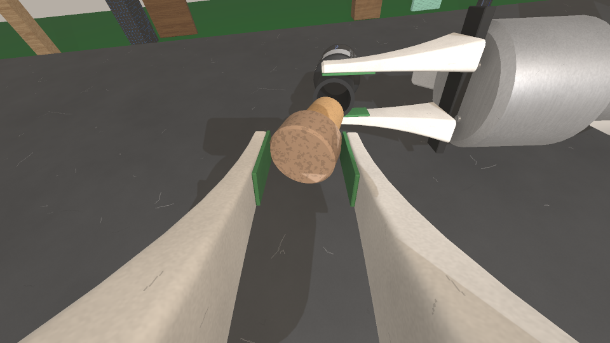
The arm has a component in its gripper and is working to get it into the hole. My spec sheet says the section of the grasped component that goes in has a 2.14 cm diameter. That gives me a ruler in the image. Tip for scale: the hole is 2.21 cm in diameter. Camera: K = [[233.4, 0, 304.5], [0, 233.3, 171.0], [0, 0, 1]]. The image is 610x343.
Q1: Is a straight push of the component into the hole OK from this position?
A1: No. Swing the component's back end 10° right and 5° toward the camera, pivoting on its leading end. Move the component 3 mm right and 1 mm away from the camera. Then push it straight in.

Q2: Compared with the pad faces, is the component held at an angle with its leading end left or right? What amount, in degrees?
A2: Right, 18°
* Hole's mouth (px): (333, 99)
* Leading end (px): (326, 113)
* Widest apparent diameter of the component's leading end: 34 px
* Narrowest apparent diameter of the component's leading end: 31 px
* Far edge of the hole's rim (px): (330, 115)
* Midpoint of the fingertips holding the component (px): (306, 144)
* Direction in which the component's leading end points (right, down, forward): [0.32, -0.61, 0.72]
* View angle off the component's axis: 29°
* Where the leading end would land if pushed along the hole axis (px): (329, 97)
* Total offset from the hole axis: 3 mm
